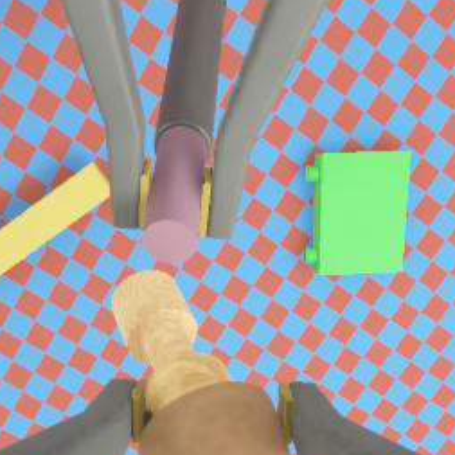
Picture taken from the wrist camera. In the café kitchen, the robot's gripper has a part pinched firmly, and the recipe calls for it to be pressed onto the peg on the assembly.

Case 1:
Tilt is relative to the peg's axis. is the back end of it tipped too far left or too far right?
right
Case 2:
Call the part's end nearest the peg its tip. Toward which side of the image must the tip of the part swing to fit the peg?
Right
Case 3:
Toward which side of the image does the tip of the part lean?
Left
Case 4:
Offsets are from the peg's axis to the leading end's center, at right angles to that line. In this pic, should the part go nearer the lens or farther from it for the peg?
Nearer
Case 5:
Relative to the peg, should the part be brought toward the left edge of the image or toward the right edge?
It should be brought toward the right edge.
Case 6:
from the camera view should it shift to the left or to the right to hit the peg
to the right
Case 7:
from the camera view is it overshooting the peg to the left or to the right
to the left
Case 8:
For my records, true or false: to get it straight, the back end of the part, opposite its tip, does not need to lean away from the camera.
False
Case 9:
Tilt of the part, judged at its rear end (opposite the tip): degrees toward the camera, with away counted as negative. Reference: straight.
8°
